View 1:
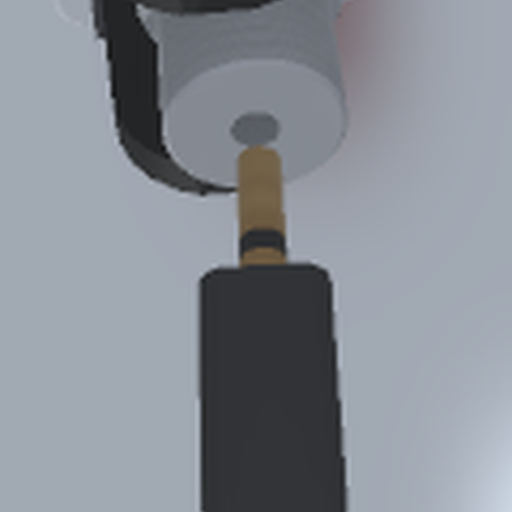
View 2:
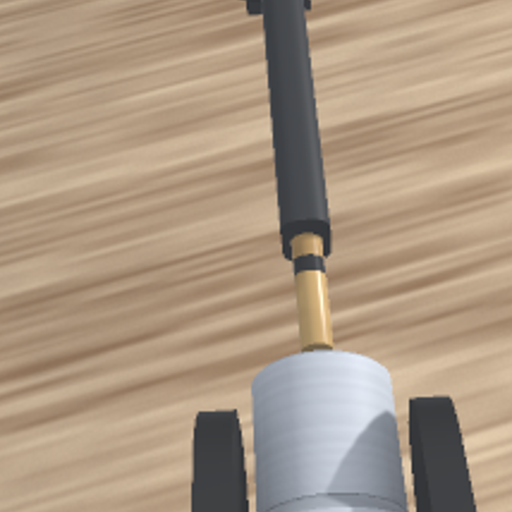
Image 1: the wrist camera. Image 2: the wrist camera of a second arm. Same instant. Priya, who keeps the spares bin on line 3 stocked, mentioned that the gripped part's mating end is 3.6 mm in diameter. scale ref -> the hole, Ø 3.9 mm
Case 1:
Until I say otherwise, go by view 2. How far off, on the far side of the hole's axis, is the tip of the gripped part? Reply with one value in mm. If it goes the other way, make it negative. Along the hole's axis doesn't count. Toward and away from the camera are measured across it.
0

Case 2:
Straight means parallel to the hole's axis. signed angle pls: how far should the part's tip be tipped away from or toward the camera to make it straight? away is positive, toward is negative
-3°
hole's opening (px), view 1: (255, 129)
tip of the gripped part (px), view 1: (258, 161)
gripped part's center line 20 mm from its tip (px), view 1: (268, 365)
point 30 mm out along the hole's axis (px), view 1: (290, 443)
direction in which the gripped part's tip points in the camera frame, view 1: [0.03, -0.72, 0.69]
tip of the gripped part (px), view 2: (317, 350)
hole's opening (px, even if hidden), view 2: (320, 381)
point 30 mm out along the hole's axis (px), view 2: (300, 149)
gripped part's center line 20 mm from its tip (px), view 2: (301, 189)
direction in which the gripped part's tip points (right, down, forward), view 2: [0.04, 0.74, -0.67]
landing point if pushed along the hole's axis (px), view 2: (320, 381)
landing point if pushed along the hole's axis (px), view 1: (255, 129)
